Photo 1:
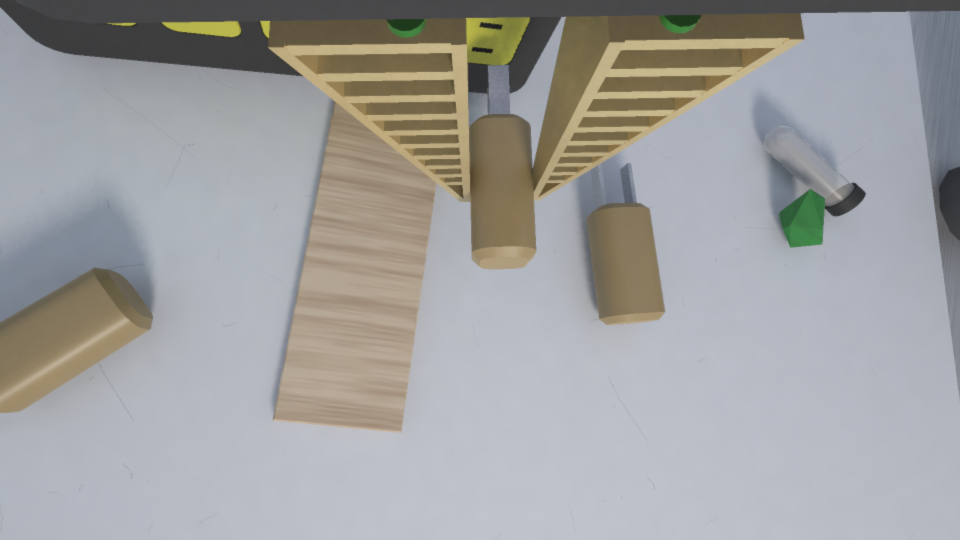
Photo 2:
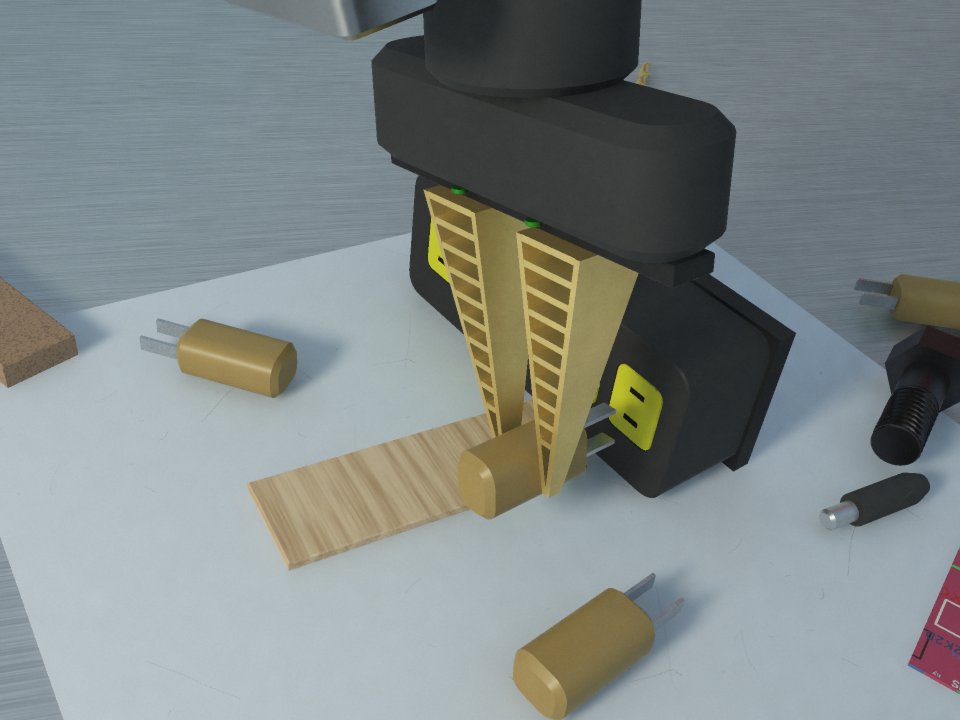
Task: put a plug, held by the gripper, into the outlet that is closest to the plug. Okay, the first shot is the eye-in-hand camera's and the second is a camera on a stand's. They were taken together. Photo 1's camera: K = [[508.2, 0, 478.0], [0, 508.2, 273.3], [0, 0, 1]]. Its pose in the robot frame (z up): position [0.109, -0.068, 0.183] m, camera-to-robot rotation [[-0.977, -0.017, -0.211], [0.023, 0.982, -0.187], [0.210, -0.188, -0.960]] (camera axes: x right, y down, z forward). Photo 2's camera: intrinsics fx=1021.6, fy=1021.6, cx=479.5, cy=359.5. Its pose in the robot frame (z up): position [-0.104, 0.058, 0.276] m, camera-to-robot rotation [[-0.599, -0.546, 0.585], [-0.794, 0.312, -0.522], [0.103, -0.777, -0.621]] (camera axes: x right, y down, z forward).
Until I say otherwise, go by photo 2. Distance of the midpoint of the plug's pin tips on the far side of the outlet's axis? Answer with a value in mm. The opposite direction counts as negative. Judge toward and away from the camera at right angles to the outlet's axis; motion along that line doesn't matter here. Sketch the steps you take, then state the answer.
Photo 2: tip at (610, 422), outlet at (633, 407)
Photo 1: tip at (497, 77), outlet at (486, 38)
Let g be the gap along the axis, d the offset away from photo 2's camera, and s the offset downward in photo 2
s ≈ 1.2 mm
In photo 2 it looks 9.8 mm out along the axis: 0.79 g + 0.62 d = 9.8
In photo 1 it looks 3.1 mm across the axis (right is positive): -0.77 d + 0.64 s = 3.1
Solving: g = 14.8 mm, d = -3.0 mm
Answer: -3.0
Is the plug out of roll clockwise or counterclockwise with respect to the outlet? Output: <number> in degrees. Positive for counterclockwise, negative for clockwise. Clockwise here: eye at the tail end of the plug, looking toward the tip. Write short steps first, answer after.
Across its tip, its midline runs from (609, 439) to (610, 405)
Matched to the outlet, that would run from (606, 437) to (613, 407)
So it's rolled about 12° counterclockwise
Answer: +12
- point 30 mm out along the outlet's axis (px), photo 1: (488, 122)
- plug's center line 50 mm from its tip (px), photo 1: (502, 225)
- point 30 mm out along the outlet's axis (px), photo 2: (572, 436)
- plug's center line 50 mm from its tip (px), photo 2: (499, 474)
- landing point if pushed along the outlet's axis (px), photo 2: (639, 408)
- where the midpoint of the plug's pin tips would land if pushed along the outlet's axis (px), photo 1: (495, 36)
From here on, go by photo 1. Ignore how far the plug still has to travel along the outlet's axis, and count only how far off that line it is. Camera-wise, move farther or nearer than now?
Farther
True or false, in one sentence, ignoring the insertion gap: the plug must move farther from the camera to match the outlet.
True, it must move farther from the camera.
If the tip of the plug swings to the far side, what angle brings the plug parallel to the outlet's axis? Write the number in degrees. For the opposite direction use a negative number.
0
